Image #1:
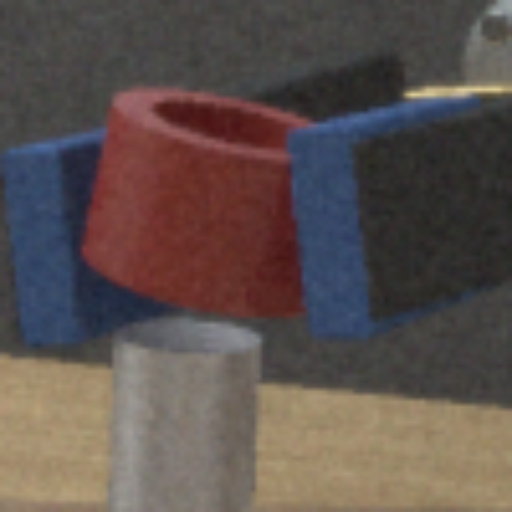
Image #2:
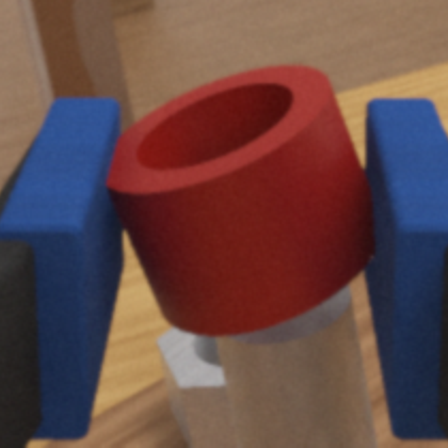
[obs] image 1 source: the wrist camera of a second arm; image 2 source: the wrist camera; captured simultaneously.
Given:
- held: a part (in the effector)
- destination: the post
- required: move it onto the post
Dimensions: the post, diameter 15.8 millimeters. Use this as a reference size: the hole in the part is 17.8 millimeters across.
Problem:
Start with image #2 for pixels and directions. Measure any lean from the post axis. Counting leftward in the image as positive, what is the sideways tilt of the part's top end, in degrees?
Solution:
10°
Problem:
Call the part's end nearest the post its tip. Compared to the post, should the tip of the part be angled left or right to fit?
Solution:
Left.
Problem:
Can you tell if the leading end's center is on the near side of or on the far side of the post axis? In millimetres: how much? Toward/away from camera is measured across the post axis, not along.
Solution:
1.9 mm to the near side
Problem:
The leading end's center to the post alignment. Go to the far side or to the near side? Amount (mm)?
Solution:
1.9 mm to the far side
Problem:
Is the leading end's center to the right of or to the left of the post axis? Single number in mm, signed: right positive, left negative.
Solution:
-0.2
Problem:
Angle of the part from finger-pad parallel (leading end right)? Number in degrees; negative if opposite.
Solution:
20
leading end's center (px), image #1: (199, 276)
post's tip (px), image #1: (187, 336)
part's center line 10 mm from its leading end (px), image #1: (218, 187)
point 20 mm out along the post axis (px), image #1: (195, 152)
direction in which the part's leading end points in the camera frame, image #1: [-0.19, 0.96, 0.18]
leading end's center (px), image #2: (270, 261)
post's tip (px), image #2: (280, 302)
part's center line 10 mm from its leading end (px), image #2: (238, 182)
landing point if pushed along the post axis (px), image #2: (280, 312)
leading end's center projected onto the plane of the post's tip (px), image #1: (197, 333)
